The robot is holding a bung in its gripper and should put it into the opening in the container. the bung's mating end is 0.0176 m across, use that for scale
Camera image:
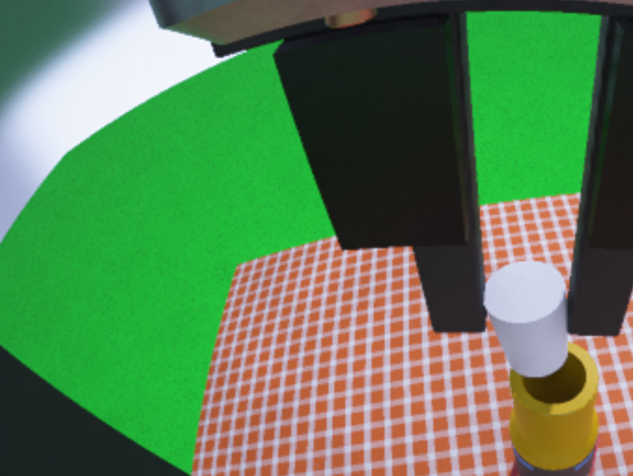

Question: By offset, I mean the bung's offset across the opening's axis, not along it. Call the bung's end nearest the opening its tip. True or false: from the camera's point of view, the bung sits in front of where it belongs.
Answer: False

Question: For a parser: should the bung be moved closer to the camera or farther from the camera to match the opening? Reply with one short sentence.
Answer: It should be moved closer to the camera.

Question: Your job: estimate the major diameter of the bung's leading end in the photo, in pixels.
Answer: 62 px

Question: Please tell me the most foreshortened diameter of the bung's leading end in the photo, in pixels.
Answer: 50 px

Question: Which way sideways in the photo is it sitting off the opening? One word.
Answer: left

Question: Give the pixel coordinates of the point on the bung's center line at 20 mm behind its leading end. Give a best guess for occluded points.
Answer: (526, 302)

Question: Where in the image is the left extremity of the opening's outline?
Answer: (521, 376)

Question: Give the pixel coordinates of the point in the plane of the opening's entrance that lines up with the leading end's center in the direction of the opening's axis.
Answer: (537, 366)

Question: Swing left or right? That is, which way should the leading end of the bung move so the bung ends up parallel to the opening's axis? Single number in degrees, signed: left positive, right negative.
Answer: 5

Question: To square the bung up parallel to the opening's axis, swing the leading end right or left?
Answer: left

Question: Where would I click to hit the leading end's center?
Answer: (536, 350)

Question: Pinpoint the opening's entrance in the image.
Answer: (554, 375)

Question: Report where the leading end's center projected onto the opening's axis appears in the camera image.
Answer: (553, 360)

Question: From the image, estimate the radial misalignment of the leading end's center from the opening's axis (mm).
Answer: 5 mm
